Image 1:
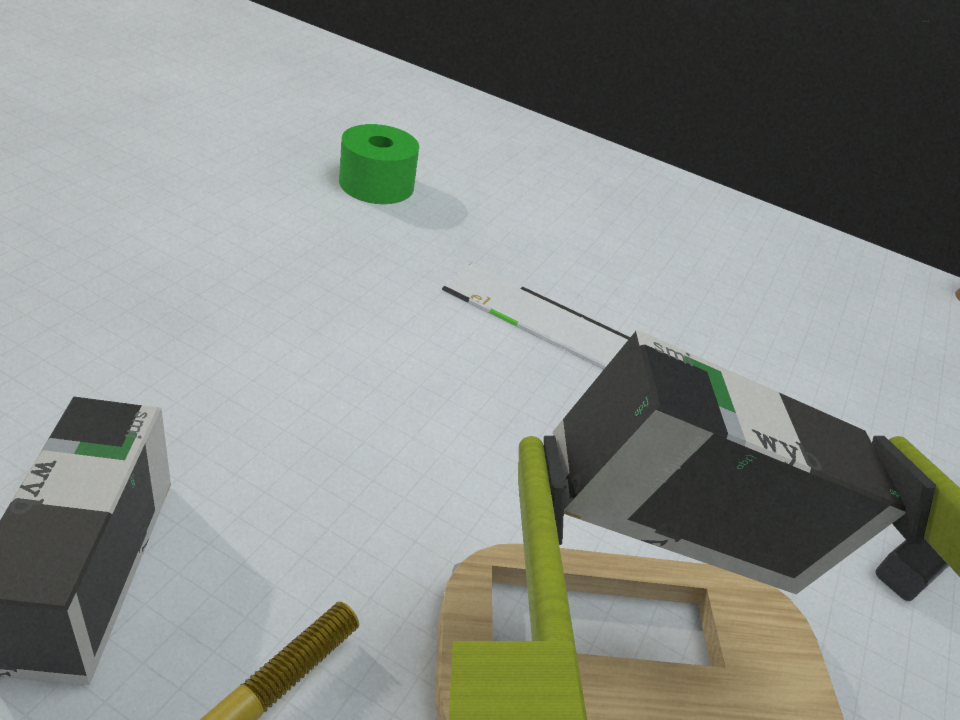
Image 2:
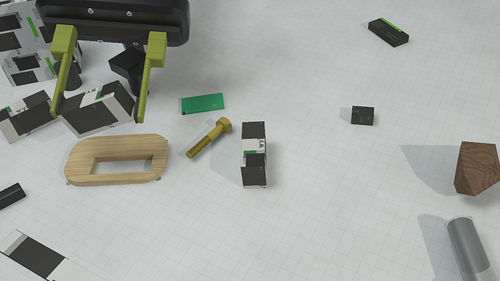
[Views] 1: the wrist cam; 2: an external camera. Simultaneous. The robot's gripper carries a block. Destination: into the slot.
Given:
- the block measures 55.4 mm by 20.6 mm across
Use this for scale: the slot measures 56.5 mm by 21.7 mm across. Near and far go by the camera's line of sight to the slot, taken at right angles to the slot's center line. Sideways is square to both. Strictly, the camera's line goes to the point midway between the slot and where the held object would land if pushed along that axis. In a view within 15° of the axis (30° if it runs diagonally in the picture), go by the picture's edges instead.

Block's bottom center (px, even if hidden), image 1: (672, 515)
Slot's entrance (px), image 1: (605, 615)
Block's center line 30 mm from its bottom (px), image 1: (773, 420)
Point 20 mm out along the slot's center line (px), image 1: (629, 567)
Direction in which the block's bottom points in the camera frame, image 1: [-0.47, 0.68, 0.57]
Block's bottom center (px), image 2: (108, 122)
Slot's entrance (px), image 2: (121, 164)
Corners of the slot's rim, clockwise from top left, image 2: (94, 157), (153, 154), (149, 171), (89, 174)
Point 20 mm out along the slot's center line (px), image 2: (115, 149)
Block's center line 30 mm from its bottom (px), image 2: (87, 97)
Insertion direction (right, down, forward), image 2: [0.08, 0.71, 0.70]
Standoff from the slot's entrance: 47.4 mm
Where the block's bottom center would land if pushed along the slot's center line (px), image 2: (123, 159)
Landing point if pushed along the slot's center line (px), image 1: (608, 638)

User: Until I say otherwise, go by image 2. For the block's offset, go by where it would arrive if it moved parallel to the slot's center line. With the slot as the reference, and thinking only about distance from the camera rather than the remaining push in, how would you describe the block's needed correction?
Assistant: Closer to the camera

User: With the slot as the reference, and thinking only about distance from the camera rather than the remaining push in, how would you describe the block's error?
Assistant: Further from the camera than the target

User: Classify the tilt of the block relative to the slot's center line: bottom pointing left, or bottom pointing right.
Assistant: Right

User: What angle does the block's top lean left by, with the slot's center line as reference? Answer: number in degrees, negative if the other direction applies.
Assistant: 17

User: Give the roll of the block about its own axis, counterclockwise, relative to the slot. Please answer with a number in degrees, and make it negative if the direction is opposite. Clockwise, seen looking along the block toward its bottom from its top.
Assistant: 0

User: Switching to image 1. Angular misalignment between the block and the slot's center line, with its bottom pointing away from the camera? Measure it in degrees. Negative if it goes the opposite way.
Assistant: -10

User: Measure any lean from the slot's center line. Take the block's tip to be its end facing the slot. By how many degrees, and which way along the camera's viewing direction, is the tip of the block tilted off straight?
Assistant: 10° toward the camera

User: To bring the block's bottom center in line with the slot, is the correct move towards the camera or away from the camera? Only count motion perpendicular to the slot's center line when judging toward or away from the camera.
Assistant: Away

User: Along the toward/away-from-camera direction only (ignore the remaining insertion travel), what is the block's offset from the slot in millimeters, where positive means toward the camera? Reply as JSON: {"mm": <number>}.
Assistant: {"mm": 5.4}
